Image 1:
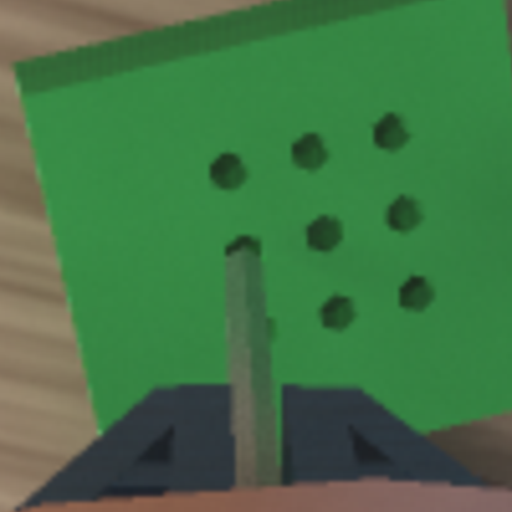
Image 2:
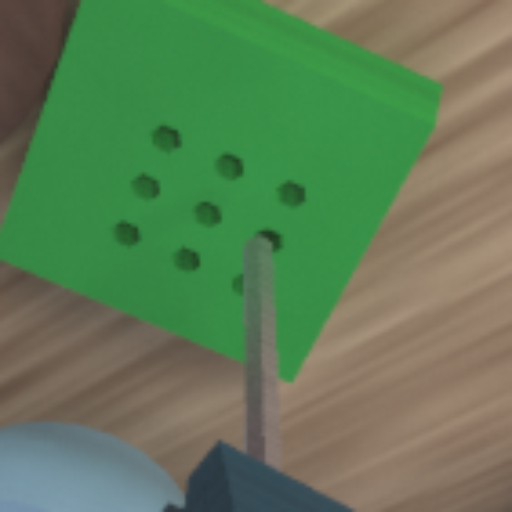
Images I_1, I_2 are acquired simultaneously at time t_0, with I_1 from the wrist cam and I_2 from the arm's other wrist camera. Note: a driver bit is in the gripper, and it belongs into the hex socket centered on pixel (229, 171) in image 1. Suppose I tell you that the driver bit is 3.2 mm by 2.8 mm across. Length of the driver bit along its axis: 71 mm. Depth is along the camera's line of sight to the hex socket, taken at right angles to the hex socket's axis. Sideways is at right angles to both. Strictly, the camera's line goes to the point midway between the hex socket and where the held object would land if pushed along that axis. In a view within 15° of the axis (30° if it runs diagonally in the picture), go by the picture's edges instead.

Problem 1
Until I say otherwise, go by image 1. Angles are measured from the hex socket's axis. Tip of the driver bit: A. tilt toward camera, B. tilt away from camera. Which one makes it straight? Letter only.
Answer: A
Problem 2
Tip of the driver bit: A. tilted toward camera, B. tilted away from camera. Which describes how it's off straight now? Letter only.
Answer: B
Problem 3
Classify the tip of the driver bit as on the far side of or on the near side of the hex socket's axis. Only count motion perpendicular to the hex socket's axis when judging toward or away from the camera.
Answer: far side
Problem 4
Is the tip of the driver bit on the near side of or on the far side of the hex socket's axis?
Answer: far side
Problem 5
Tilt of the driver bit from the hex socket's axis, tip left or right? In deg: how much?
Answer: right, 6 degrees
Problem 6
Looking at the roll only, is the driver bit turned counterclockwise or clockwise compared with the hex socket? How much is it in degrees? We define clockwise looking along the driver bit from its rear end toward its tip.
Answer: Hard to tell from this view: probably between 33 degrees clockwise and 2 degrees clockwise. A closer look or another angle would help.
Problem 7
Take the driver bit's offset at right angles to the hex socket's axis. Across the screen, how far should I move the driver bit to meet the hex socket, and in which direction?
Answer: 2.6 mm to the right
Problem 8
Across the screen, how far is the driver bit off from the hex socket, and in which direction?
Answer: 2.6 mm to the left
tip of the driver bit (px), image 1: (243, 267)
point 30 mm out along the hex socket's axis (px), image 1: (309, 315)
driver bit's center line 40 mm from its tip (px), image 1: (254, 454)
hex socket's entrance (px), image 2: (291, 194)
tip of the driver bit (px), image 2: (258, 248)
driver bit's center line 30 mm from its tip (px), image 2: (262, 416)
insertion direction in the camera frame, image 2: [0.15, -0.63, 0.76]
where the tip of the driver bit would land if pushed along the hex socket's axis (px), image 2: (282, 172)
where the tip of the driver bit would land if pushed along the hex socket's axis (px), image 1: (208, 199)
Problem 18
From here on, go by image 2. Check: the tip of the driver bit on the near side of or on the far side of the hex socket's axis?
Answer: near side
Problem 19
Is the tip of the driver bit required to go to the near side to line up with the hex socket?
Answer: no
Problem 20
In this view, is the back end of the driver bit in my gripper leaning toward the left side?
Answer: No
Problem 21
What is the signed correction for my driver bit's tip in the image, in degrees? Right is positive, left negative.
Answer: 9°
